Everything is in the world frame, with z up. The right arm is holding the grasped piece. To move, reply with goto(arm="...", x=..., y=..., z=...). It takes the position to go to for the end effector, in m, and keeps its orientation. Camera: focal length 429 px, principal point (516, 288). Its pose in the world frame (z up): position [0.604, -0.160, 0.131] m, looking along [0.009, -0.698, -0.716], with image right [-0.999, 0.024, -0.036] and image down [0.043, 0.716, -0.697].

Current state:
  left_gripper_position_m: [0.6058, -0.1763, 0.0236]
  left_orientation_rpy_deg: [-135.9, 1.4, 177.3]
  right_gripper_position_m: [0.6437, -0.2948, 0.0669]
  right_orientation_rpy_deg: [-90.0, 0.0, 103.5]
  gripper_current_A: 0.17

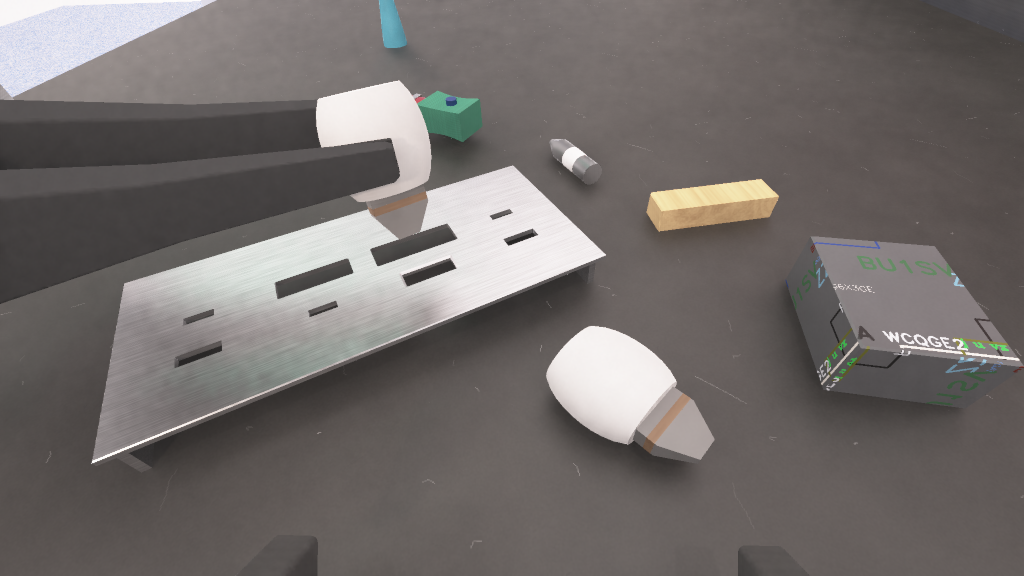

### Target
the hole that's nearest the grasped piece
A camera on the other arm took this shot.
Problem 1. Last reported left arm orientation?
[-135.9, 1.4, 177.3]

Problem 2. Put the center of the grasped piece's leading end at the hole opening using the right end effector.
goto(arm="right", x=0.6392, y=-0.2935, z=0.0500)
